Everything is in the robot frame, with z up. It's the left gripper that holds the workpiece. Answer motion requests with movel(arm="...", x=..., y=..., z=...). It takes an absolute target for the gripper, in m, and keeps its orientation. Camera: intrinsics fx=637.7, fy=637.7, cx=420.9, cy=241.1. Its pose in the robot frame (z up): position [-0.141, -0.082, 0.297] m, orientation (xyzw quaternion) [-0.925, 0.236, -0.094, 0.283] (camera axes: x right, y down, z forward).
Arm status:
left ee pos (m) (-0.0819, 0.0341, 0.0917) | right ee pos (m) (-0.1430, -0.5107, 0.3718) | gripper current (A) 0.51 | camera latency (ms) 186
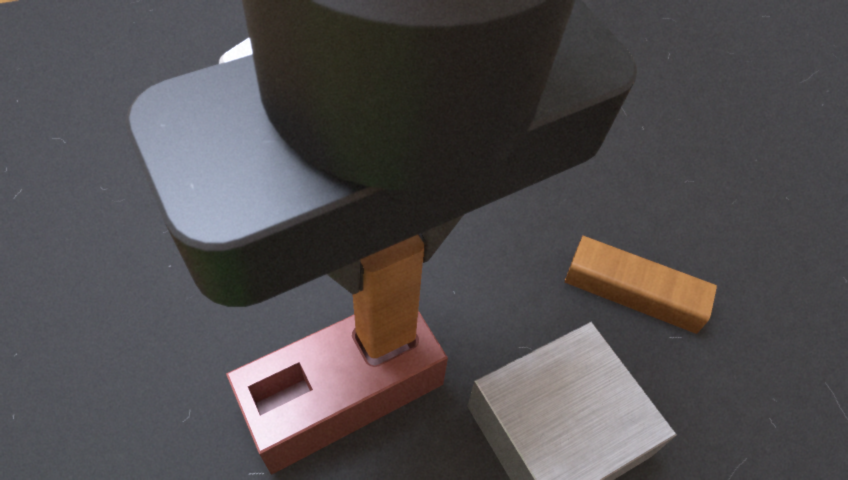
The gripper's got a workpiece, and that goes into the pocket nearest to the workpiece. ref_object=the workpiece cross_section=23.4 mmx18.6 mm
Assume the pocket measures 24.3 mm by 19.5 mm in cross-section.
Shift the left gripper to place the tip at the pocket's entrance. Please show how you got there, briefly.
Now at (-0.0819, 0.0341, 0.0917)
Move by (-0.0002, 0.0000, -0.0046)
x: -0.0819 - 0.0002 = -0.0821
y: 0.0341 + 0.0000 = 0.0341
z: 0.0917 - 0.0046 = 0.0871
Answer: movel(arm="left", x=-0.0821, y=0.0341, z=0.0871)
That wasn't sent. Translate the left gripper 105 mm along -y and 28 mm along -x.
movel(arm="left", x=-0.1099, y=-0.0709, z=0.0917)
